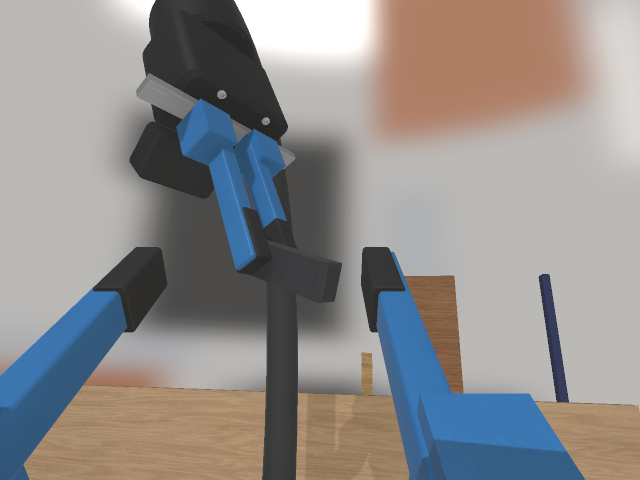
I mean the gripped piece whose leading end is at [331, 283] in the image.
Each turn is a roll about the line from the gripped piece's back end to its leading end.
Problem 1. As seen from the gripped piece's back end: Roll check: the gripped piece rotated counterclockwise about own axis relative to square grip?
no
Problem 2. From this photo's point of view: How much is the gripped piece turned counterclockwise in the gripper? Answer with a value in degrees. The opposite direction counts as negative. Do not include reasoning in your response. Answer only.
8.1
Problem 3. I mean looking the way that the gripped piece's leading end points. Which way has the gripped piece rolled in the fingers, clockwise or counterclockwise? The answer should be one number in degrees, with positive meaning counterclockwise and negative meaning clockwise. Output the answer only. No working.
-8.1
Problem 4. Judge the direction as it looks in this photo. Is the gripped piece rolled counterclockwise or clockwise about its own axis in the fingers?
counterclockwise
